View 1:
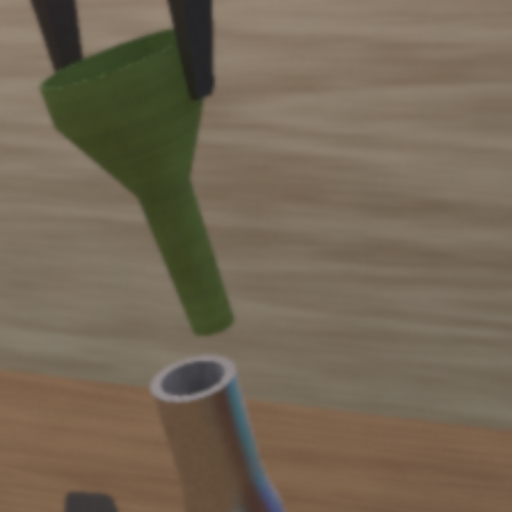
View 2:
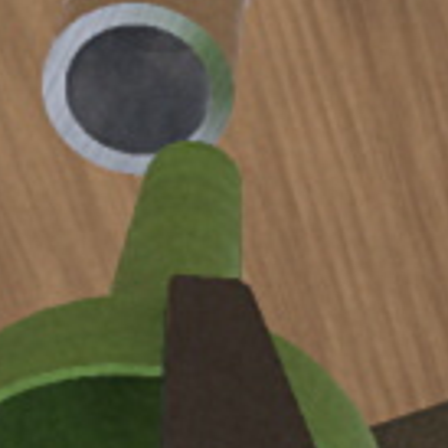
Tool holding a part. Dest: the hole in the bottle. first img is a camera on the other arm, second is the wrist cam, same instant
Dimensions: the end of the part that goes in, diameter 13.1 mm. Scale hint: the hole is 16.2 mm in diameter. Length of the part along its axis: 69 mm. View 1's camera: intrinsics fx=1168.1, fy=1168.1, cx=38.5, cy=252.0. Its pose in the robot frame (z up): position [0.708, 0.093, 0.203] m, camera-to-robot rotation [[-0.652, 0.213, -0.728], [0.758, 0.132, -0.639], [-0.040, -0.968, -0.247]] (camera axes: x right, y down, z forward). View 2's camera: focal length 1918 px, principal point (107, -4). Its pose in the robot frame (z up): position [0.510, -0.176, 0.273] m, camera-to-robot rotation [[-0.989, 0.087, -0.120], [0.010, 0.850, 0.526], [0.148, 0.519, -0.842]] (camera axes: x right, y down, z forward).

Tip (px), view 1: (213, 325)
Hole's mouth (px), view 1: (192, 377)
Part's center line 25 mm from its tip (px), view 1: (180, 233)
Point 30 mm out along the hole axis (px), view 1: (160, 269)
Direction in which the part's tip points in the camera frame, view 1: [0.36, 0.89, 0.27]
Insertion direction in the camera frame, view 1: [0.30, 0.89, 0.34]
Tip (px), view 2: (192, 185)
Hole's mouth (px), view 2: (137, 90)
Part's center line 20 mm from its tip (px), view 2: (179, 274)
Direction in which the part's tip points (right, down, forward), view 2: [0.10, -0.33, 0.94]
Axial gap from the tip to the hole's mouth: 11.0 mm
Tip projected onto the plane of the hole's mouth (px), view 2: (200, 135)
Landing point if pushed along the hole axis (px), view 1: (225, 364)
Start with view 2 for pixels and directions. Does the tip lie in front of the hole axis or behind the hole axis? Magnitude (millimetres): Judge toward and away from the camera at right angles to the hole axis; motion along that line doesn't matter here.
Behind, 4.1 mm
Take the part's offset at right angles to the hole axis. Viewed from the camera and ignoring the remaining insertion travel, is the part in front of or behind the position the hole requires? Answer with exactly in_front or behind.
behind
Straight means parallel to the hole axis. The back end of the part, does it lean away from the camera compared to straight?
No
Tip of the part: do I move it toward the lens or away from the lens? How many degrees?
Toward the lens, 5.4°
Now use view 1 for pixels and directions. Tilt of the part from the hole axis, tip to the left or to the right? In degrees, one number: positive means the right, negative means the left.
3.7
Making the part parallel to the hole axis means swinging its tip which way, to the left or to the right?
Left
